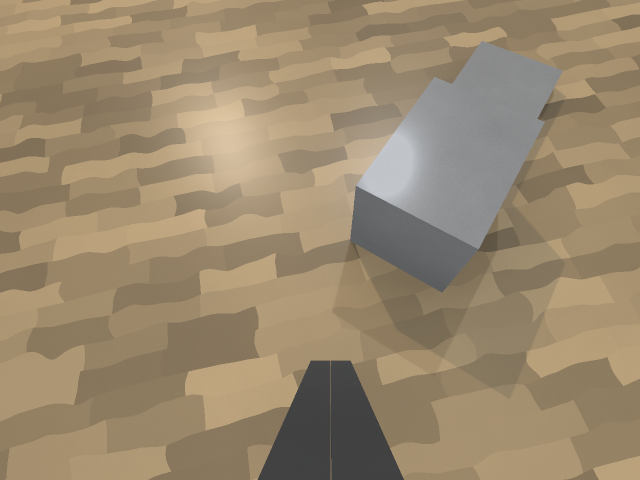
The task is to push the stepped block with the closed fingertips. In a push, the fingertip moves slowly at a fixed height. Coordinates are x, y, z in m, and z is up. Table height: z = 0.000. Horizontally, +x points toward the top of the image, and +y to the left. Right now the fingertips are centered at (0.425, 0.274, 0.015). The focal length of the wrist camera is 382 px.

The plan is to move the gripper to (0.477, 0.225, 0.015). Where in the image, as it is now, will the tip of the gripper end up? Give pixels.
(451, 230)

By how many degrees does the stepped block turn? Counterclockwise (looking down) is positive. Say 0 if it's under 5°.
10

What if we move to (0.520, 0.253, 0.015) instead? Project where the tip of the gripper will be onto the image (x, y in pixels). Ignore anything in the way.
(375, 147)

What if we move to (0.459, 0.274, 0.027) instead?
(329, 263)
